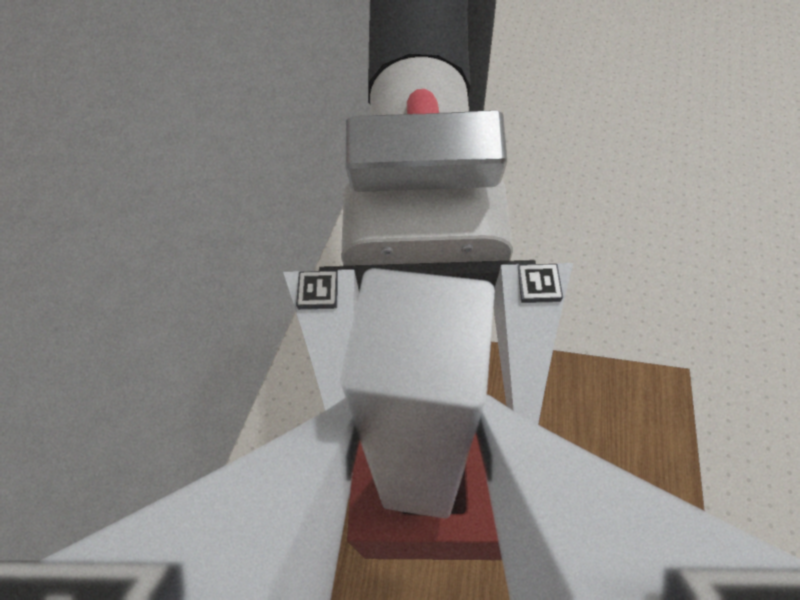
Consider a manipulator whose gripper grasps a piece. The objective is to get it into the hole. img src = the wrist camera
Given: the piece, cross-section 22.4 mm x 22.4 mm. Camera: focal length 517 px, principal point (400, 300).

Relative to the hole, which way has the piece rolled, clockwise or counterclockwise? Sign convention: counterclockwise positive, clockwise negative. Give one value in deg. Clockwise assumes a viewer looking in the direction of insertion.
-8
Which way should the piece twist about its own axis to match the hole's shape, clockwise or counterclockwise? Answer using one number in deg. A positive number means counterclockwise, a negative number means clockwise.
8
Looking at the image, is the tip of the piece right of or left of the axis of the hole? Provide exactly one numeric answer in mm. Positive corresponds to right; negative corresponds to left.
-4.3
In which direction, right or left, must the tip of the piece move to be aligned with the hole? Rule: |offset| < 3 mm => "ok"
Right
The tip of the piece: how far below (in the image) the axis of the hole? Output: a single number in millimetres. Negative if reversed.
2.0
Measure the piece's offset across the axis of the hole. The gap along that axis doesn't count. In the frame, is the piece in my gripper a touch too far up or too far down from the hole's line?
down
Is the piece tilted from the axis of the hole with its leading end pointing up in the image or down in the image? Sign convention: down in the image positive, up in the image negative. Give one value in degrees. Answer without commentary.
0
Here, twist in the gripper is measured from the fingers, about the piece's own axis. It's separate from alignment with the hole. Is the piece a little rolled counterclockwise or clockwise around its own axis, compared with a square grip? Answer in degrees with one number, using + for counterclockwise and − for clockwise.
-8
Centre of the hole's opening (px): (432, 478)
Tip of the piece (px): (420, 478)
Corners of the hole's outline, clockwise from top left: (399, 445), (463, 445), (467, 514), (398, 513)
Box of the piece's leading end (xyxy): [381, 440, 456, 519]
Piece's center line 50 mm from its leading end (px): (420, 434)
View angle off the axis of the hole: 12°
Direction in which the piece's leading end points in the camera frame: [0.03, 0.52, 0.85]
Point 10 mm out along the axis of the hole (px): (432, 472)
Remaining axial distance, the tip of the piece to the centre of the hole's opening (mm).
Unclear from nearly end-on: probably 3 to 23 mm. A side view would help.
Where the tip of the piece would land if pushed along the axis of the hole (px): (420, 484)
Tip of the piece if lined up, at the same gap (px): (432, 472)
